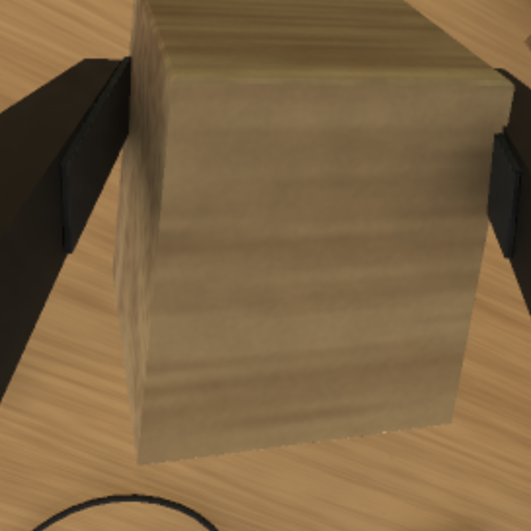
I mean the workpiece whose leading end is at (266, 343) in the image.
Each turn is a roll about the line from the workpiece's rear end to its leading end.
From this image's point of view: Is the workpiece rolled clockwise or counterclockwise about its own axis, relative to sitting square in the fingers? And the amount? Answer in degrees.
Counterclockwise, 16°
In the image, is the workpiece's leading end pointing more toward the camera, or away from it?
Away
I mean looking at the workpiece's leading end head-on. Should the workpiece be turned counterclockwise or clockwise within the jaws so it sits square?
Counterclockwise
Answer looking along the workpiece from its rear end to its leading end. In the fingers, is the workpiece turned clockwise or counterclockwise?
Counterclockwise
